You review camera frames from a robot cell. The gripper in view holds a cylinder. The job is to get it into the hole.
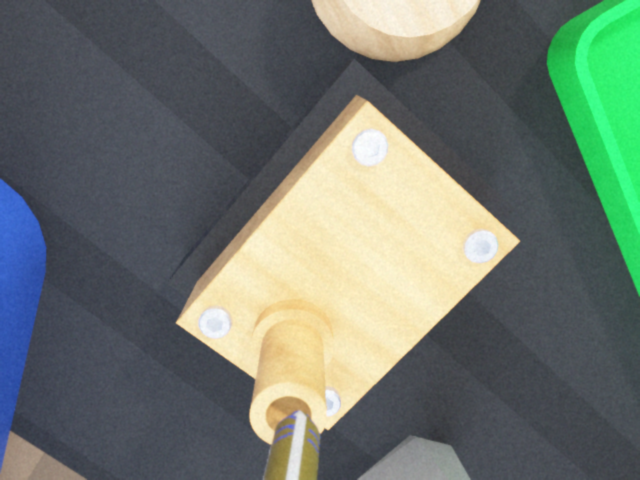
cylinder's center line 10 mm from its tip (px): (292, 464)
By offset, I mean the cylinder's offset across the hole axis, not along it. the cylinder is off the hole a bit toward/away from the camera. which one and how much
toward, 0.8 mm
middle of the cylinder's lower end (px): (299, 421)
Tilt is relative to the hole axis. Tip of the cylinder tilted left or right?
Right
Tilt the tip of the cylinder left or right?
Left
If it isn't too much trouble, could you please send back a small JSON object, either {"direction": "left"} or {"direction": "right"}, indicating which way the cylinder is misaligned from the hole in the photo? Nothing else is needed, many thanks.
{"direction": "right"}
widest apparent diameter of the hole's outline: 47 px
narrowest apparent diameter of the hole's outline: 39 px
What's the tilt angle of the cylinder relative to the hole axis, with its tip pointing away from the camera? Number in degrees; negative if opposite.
6.1
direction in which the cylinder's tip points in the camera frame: [0.04, -0.20, 0.98]
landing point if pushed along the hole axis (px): (299, 411)
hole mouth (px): (288, 415)
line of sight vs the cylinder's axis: 31.5°
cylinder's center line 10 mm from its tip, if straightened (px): (298, 471)
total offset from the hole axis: 1.8 mm
